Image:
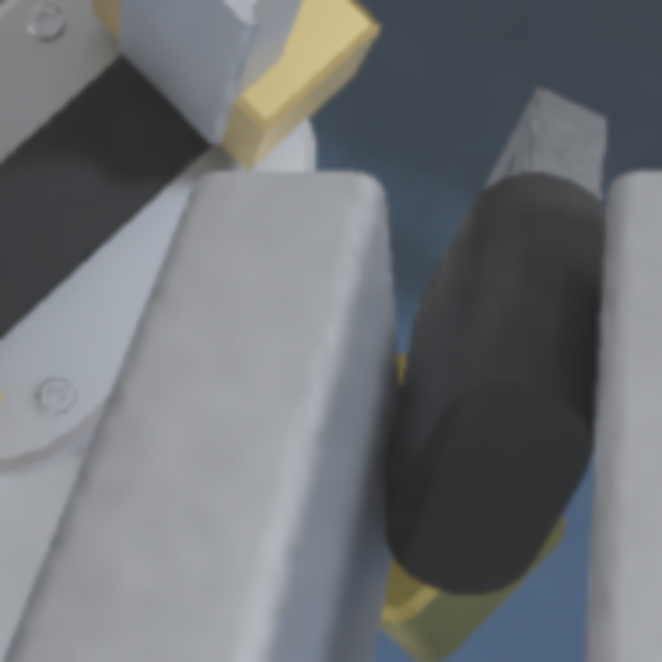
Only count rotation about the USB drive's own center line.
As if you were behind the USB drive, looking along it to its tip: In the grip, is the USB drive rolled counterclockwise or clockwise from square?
clockwise
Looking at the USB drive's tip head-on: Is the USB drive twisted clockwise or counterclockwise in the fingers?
counterclockwise
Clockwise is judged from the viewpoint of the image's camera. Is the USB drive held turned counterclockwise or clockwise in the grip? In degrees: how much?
clockwise, 27°
